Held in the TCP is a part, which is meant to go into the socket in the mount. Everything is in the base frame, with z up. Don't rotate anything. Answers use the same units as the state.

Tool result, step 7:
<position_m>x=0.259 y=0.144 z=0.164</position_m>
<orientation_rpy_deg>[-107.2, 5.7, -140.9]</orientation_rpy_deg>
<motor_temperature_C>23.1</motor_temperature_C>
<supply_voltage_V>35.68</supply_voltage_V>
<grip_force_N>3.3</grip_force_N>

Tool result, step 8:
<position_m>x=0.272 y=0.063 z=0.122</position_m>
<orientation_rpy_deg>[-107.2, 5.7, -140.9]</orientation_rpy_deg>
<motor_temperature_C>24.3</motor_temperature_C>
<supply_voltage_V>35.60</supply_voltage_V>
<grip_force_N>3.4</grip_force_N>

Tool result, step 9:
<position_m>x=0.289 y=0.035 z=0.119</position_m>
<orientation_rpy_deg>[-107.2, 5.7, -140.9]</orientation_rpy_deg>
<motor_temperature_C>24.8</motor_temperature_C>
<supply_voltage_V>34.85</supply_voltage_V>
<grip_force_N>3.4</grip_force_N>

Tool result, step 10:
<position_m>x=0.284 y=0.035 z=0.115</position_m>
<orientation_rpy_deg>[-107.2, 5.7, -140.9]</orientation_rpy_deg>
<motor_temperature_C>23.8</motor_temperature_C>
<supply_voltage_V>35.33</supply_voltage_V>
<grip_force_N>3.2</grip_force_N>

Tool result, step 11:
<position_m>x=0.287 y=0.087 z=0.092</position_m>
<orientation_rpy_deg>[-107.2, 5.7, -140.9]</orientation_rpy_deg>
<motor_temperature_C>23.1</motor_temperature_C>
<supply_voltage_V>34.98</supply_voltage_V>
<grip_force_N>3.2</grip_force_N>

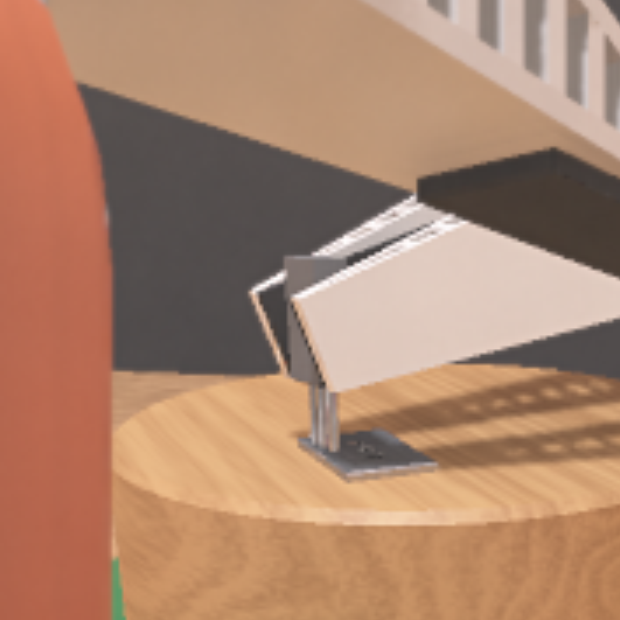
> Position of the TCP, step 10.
x=0.284 y=0.035 z=0.115
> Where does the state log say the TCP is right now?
x=0.287 y=0.087 z=0.092
